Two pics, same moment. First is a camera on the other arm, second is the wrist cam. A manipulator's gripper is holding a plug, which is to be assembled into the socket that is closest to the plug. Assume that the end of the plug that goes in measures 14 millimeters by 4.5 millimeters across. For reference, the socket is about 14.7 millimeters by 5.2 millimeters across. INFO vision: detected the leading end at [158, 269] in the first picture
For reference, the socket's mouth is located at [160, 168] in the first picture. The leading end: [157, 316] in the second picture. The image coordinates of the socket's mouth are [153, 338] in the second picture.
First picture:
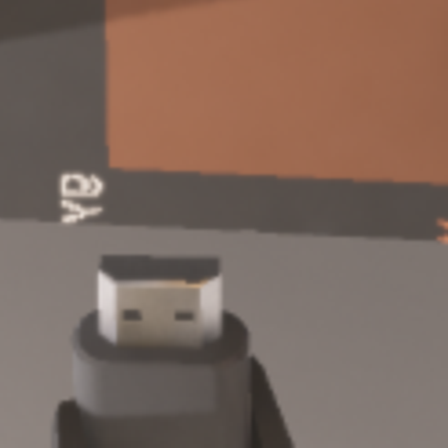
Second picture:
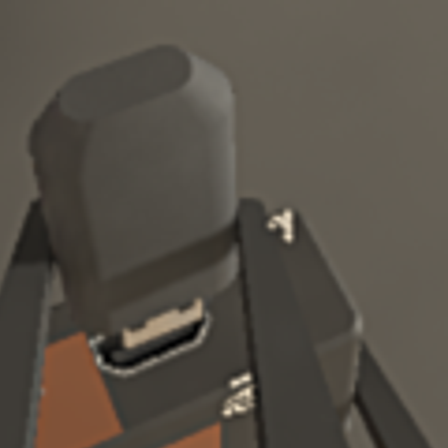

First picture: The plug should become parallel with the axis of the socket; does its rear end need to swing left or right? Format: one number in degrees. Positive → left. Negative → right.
1
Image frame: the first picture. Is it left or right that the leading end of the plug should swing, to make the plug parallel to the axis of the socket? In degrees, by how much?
1 deg right
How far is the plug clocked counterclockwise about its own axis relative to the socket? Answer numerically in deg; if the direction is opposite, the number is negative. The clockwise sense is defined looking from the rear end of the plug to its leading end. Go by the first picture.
-1
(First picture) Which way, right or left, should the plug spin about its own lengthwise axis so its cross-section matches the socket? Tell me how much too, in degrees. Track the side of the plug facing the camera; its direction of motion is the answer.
1 deg left
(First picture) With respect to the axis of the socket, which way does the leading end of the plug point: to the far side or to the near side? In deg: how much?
1 deg to the far side
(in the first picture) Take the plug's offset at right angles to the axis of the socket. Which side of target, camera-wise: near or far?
Near.
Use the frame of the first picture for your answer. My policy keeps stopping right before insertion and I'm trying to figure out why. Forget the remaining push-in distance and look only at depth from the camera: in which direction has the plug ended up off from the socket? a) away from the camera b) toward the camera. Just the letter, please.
b
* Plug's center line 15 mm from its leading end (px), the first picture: [161, 375]
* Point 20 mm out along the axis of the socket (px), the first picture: [161, 311]
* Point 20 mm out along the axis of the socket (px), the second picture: [145, 263]
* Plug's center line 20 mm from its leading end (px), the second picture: [147, 236]
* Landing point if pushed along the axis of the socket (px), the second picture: [162, 357]
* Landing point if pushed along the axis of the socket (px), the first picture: [158, 184]
